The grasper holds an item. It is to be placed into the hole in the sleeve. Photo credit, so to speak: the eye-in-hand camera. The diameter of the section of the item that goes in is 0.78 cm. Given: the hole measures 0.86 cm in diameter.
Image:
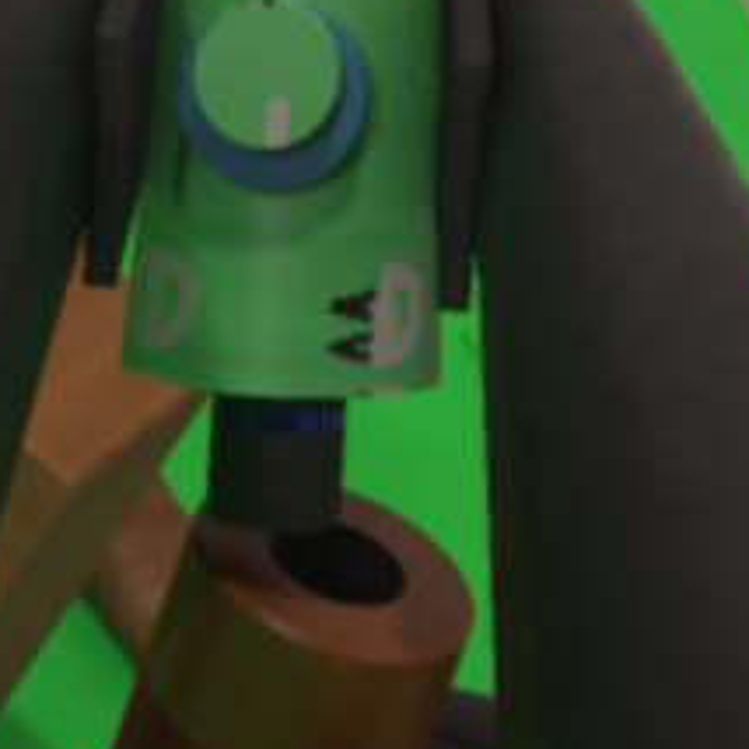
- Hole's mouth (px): (336, 560)
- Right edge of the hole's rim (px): (405, 588)
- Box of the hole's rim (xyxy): [266, 516, 405, 606]
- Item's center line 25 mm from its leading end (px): (298, 71)
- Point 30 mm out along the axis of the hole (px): (505, 95)
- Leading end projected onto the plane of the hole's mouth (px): (256, 562)
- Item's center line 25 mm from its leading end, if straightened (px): (414, 121)

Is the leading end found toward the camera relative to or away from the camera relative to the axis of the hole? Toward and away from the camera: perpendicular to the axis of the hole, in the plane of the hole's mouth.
Toward

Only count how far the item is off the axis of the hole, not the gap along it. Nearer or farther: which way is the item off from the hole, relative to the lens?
Nearer

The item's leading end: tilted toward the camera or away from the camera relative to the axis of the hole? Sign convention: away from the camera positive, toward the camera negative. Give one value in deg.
-16

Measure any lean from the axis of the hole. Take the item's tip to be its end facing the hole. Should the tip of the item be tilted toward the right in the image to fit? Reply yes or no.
no
